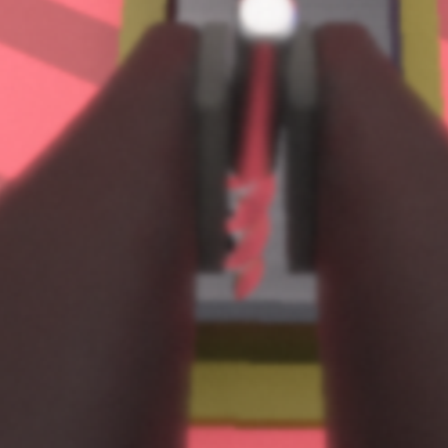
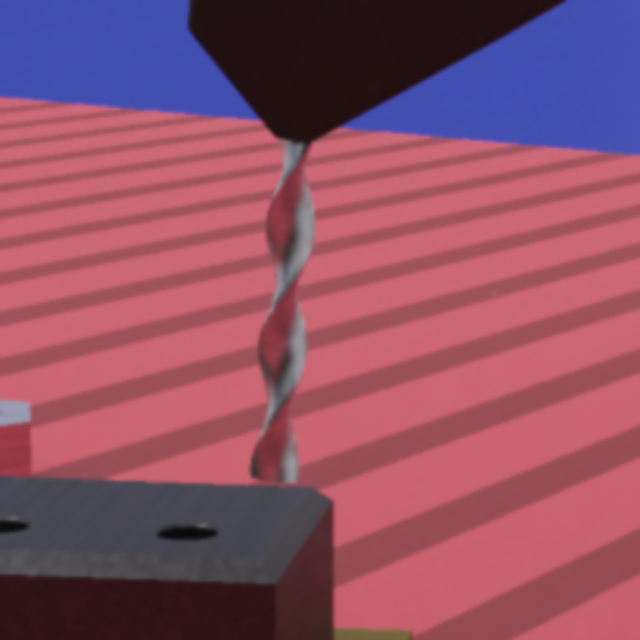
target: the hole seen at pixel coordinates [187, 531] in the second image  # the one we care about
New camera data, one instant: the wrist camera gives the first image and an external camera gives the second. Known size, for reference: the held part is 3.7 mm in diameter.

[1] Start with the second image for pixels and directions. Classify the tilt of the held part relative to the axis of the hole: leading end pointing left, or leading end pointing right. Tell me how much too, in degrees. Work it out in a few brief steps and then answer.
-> Leading end at (273, 479)
20 mm back along its center line: (290, 216)
If it were straight, that would be at (271, 215)
The difference has a component of 19.1 px right
At about 13.79 px/mm, that's 19.1 / 13.79 = 1.4 mm
Its upper end leans asin(1.4 / 20) = 4° that way, so its leading end points left
=> Left, 4 degrees

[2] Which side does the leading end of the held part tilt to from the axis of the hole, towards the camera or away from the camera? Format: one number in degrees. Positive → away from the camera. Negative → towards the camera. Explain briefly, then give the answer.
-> If it were straight, the held part would be seen about 76° from end-on
It's seen about 77° from end-on
Its upper end leans 77 - 76 = 1° away from the camera, so its leading end points towards the camera
=> -1

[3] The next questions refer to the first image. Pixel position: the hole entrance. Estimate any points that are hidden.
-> (238, 233)

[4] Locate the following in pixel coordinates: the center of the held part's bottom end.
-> (241, 280)

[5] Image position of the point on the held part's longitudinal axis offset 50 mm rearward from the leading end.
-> (265, 16)

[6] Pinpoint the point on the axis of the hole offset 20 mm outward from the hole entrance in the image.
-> (238, 135)

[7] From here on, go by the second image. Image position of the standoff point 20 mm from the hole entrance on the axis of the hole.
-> (184, 270)

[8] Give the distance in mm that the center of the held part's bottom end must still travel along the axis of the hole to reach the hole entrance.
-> 4.2 mm

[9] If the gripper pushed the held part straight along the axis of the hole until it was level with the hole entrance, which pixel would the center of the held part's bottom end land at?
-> (274, 533)

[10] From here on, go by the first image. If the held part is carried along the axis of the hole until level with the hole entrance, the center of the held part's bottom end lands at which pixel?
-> (241, 297)

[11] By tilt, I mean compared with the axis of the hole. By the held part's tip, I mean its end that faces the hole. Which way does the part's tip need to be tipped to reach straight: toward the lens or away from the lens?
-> Toward the lens, by 4°.
